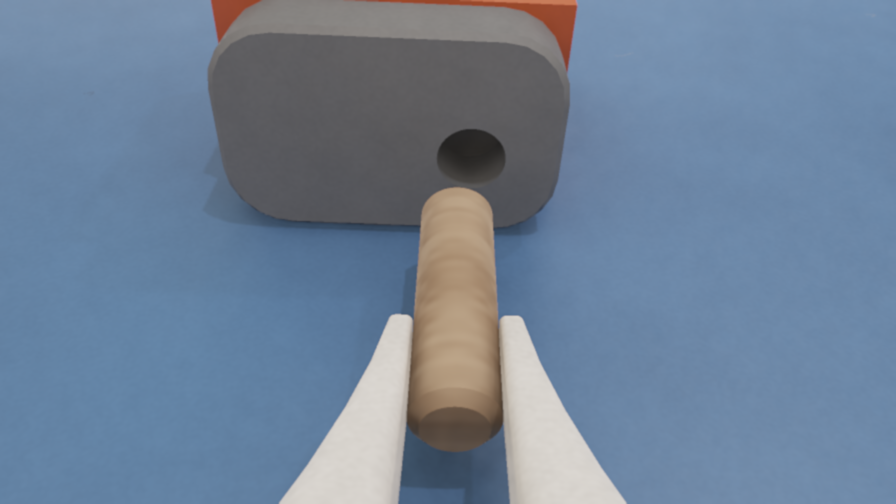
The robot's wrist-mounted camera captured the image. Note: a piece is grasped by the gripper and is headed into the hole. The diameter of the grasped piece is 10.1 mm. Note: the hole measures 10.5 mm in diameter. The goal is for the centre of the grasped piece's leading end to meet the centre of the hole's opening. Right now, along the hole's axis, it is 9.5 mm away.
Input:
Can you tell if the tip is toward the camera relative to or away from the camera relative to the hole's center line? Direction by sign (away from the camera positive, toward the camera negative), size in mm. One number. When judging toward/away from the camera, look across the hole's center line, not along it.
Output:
3.0

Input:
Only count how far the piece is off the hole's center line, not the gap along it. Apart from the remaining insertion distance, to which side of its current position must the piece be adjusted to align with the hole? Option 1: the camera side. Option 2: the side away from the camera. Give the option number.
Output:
1

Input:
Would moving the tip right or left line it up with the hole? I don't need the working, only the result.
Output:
Right
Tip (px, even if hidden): (457, 211)
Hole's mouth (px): (471, 159)
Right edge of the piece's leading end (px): (482, 211)
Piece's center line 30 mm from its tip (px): (455, 368)
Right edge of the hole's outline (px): (505, 159)
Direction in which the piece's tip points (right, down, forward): [0.01, -0.63, 0.78]
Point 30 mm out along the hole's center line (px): (473, 291)
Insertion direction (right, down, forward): [0.01, -0.63, 0.78]
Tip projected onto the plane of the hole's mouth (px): (457, 176)
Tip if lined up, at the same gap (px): (471, 194)
